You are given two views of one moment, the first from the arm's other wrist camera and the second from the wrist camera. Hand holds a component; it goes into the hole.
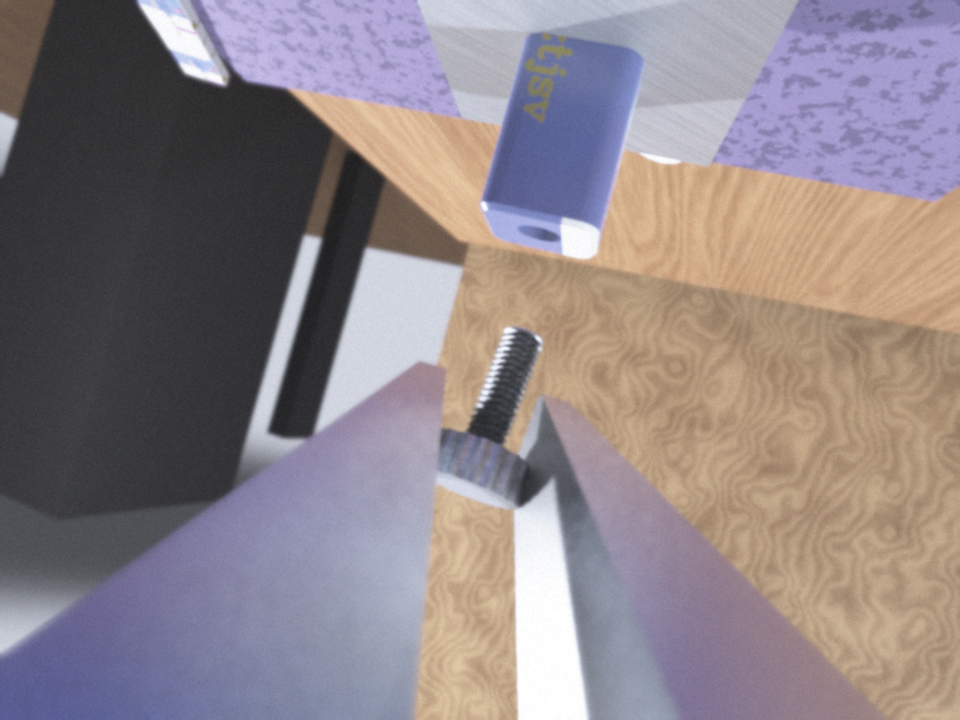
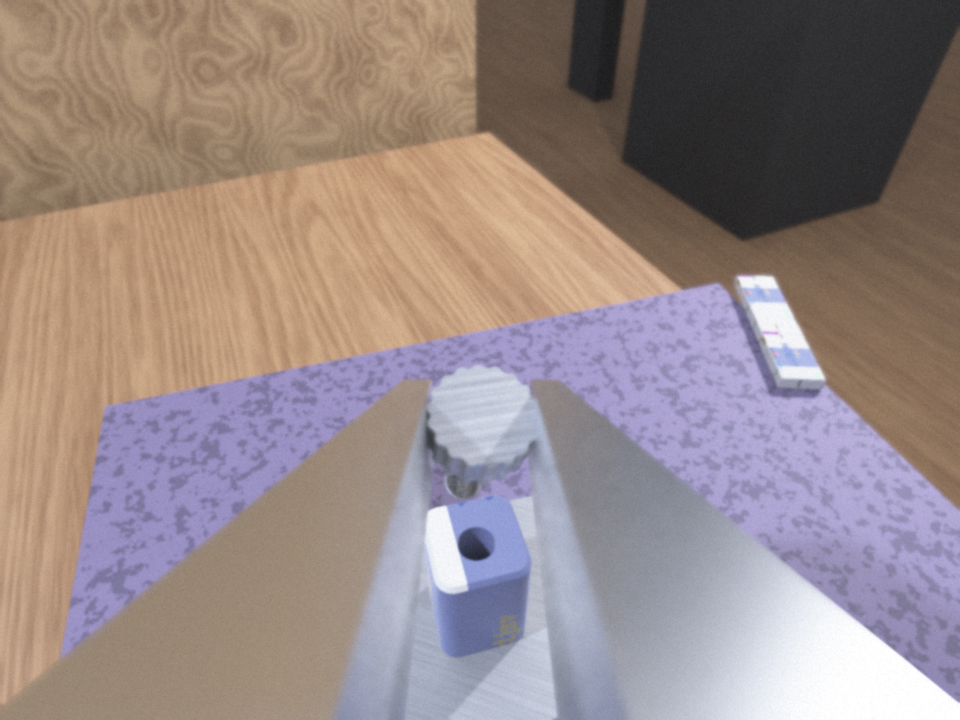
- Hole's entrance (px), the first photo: (539, 233)
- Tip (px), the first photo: (524, 336)
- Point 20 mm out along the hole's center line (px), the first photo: (511, 336)
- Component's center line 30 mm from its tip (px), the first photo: (468, 484)
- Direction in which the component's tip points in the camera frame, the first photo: [0.35, -0.88, 0.32]
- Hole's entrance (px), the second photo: (476, 543)
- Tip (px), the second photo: (463, 481)
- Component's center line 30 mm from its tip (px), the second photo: (483, 416)
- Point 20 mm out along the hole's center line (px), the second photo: (475, 489)
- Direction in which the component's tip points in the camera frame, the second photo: [-0.14, 0.53, 0.84]
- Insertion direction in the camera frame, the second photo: [0.00, 0.75, 0.66]
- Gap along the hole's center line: 19 mm
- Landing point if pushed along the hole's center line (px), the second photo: (464, 533)
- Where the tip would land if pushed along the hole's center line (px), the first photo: (549, 240)
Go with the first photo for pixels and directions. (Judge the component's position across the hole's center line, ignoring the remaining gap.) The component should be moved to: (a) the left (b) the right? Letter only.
a
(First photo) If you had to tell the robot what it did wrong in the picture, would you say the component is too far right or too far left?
I'd say it's too far right.
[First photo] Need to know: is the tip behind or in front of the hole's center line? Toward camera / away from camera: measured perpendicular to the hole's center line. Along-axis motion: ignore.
Behind
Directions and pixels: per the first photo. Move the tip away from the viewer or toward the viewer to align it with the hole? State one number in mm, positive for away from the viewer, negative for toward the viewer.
-3
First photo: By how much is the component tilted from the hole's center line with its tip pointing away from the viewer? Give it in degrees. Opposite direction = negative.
17.1
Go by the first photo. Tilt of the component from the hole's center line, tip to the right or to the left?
Right
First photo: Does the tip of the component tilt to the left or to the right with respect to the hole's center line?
Right
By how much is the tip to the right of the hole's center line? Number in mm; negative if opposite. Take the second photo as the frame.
-3
